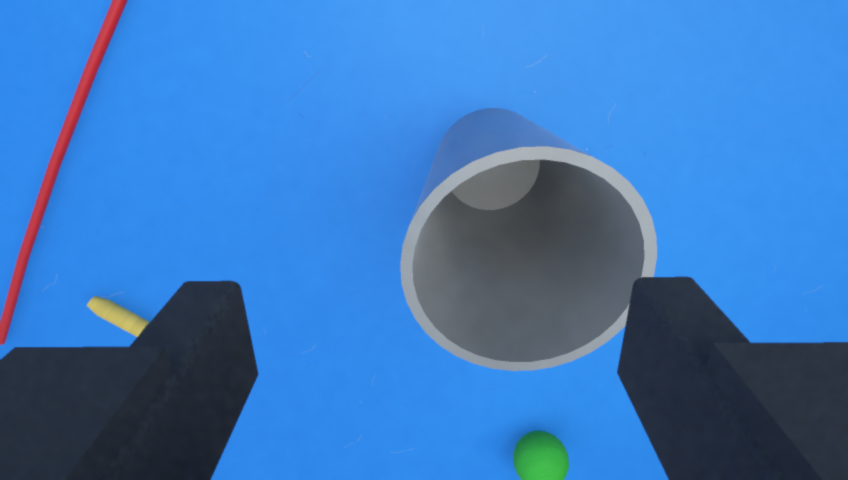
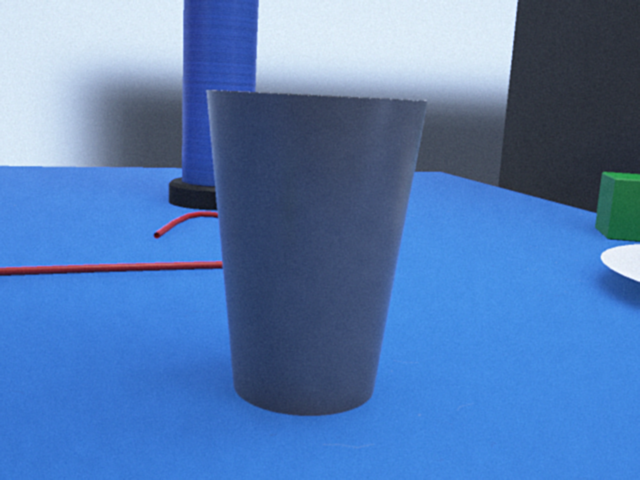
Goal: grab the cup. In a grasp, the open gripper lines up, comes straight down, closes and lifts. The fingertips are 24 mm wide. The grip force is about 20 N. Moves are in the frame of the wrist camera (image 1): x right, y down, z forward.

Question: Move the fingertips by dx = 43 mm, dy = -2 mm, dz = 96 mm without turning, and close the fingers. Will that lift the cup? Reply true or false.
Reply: false

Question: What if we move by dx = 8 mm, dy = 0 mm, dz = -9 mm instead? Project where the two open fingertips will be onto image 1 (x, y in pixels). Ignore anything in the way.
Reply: (280, 336) and (685, 333)

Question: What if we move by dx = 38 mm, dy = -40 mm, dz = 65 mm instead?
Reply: (434, 172) and (662, 169)

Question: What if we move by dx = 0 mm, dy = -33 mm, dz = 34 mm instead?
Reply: (295, 181) and (572, 178)

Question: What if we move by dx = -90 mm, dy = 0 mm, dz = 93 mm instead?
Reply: (97, 286) and (289, 285)

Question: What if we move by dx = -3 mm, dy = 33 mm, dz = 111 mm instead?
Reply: (334, 361) and (511, 360)

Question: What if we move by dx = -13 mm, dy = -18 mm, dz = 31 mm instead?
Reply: (242, 237) and (526, 234)

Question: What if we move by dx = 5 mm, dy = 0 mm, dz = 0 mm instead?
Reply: (277, 328) and (647, 325)

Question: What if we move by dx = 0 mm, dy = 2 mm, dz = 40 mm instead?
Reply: (299, 309) and (566, 307)
